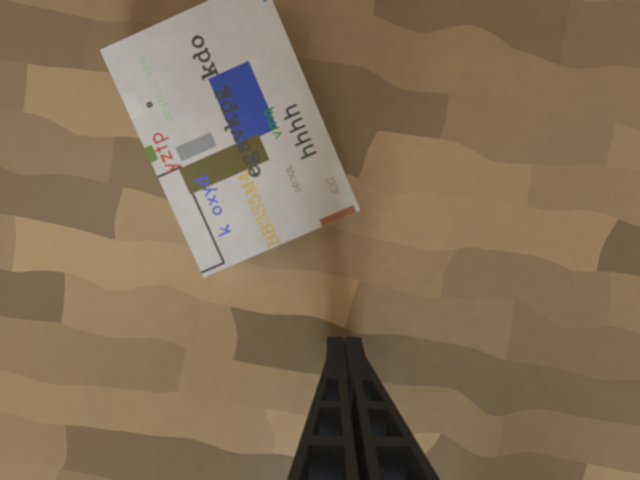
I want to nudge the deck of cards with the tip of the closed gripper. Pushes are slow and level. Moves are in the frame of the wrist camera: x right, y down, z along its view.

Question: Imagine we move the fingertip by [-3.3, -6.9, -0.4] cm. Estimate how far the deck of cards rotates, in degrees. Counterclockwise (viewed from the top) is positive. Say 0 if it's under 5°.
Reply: 0

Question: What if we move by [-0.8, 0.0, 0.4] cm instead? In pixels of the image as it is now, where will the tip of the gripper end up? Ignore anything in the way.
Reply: [323, 350]
